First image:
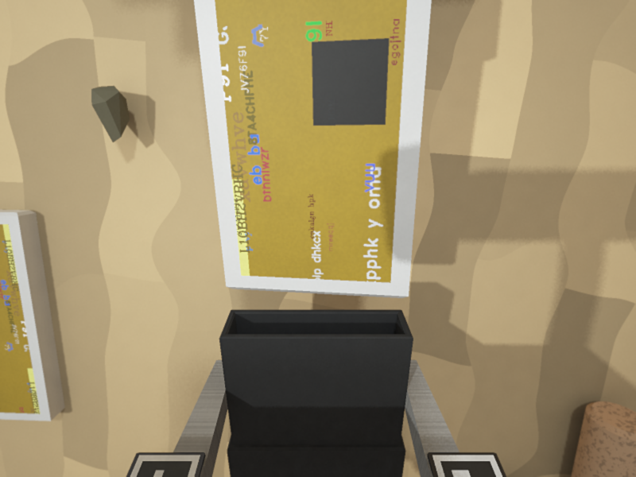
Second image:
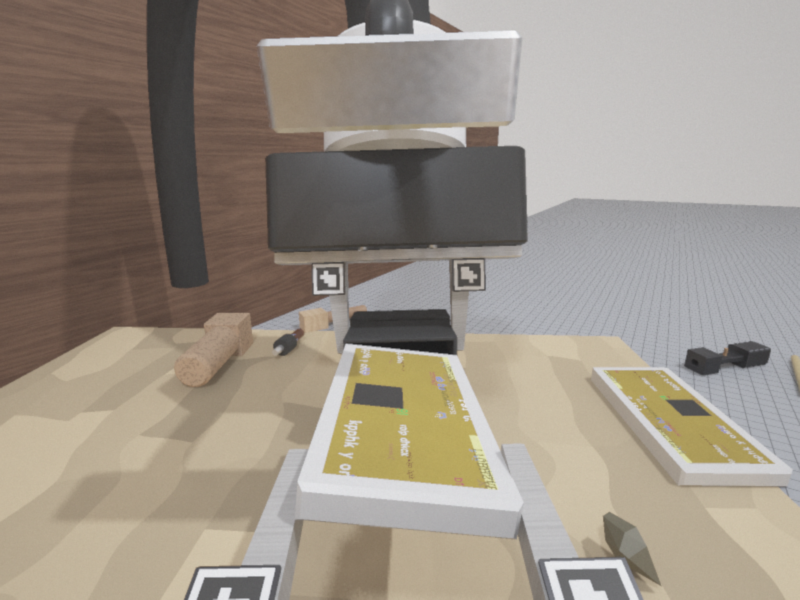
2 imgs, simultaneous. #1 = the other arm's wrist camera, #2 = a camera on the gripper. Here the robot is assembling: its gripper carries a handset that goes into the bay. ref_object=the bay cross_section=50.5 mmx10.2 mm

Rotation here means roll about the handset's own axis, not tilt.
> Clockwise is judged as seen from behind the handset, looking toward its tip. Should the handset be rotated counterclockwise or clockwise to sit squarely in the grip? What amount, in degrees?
8 deg counterclockwise

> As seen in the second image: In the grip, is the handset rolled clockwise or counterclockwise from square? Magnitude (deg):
8 deg clockwise

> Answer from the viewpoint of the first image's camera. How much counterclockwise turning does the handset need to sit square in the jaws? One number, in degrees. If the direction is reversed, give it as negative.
8

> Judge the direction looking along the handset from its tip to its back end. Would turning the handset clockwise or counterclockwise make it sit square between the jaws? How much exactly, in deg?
8 deg clockwise
